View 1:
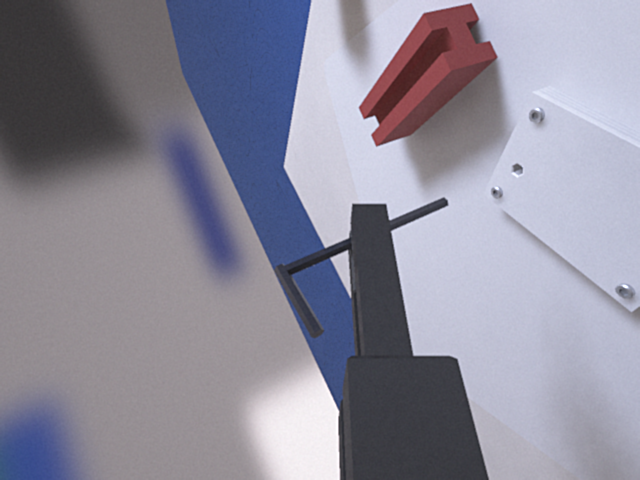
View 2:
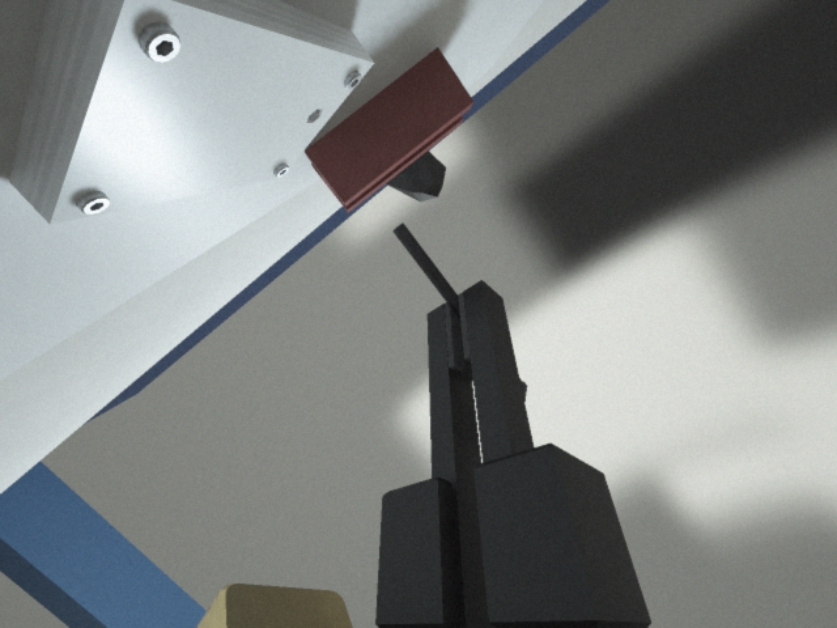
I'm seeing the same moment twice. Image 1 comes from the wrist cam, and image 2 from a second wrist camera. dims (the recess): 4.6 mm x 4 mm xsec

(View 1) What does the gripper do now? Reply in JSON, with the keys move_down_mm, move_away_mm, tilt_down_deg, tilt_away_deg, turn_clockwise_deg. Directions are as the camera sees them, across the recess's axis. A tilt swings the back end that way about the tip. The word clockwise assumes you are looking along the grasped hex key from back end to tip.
{"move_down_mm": -0.2, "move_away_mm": 0.2, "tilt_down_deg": 0, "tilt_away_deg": 0, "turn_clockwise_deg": 0}
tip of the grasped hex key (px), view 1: (445, 201)
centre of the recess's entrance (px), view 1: (517, 170)
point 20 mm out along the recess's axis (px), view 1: (478, 187)
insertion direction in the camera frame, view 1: [0.88, -0.36, 0.31]
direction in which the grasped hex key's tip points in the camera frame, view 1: [0.88, -0.37, 0.31]
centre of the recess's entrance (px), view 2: (314, 116)
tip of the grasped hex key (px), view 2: (397, 226)
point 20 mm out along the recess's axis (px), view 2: (362, 179)
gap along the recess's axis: 35.7 mm
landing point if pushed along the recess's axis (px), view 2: (314, 116)
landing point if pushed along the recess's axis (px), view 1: (517, 170)
